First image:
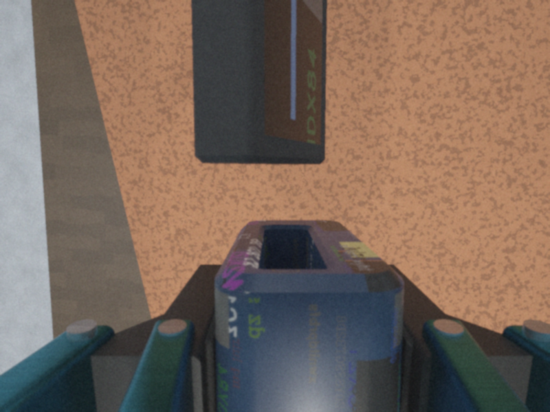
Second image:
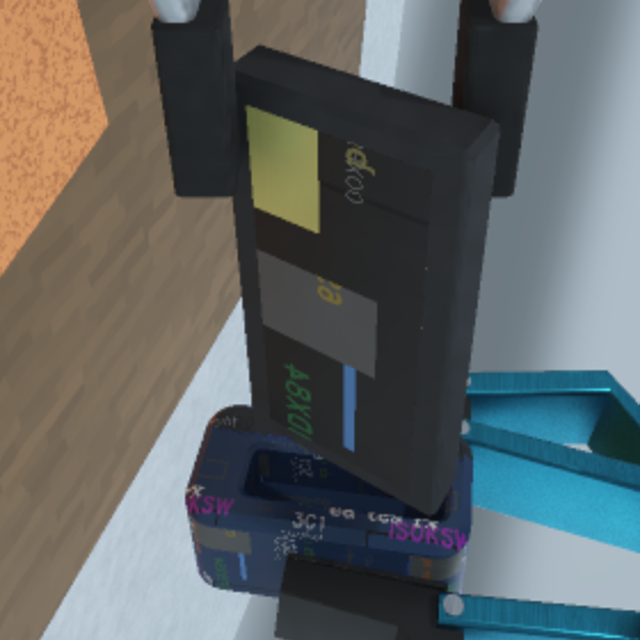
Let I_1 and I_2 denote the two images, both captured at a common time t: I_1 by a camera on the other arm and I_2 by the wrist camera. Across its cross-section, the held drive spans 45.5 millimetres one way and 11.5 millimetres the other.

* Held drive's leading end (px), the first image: (273,164)
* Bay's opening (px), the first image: (288,240)
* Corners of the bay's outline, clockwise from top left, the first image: (264,225), (307,225), (331,267), (256,267)
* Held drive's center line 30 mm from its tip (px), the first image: (273,23)
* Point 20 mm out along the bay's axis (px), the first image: (289,154)
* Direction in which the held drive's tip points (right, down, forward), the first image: [0.00, 0.99, 0.10]
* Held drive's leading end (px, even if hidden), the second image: (350,448)
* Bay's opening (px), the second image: (345,480)
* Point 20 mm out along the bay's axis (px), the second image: (346,427)
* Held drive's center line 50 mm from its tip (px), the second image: (352,283)
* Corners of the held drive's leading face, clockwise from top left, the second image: (281,391), (449,479), (429,513), (258,419)
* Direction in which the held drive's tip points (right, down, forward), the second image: [0.00, 0.81, 0.58]
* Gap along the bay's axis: 17.7 mm
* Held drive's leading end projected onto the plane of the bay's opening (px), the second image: (350,495)
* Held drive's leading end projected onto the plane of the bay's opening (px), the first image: (273,242)
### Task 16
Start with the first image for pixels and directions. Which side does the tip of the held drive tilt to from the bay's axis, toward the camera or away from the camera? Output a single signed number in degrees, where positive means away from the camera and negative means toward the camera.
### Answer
0
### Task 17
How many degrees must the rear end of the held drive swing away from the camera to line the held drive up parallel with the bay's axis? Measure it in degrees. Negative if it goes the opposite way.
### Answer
0
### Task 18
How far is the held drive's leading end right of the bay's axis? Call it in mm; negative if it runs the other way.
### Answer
-3.5
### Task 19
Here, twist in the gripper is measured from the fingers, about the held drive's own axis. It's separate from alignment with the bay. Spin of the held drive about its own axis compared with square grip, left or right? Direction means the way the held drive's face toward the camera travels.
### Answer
Left
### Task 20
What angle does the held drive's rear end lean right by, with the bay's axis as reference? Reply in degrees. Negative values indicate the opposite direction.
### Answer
0
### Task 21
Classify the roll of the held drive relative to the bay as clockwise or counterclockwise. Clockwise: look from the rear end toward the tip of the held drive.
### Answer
Clockwise
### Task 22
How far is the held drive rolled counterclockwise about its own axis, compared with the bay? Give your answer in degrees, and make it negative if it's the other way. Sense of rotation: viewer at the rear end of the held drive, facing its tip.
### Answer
-23
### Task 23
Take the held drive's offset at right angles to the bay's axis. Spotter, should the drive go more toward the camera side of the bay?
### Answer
No
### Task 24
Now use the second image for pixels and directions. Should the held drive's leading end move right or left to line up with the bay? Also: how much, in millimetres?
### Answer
Left, 1.1 mm
